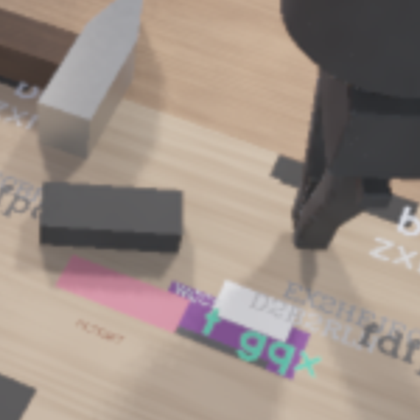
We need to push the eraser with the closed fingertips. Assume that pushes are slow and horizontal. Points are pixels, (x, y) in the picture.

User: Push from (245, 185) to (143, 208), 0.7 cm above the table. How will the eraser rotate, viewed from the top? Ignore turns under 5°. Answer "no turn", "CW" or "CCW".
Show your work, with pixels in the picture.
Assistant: In the picture, it goes mostly left.
The center of mass is at (110, 217).
The push's line passes through the center of mass.
Pushing left, through the center of mass, slides it with almost no turn.
Answer: no turn
